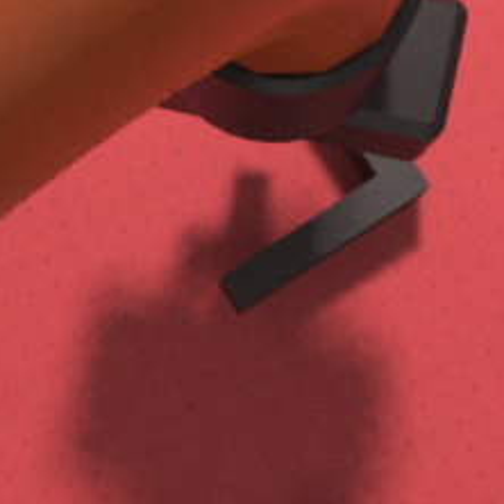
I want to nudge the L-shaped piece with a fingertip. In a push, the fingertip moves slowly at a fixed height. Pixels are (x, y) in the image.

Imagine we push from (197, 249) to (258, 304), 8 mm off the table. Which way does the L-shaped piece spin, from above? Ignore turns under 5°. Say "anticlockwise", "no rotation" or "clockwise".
anticlockwise
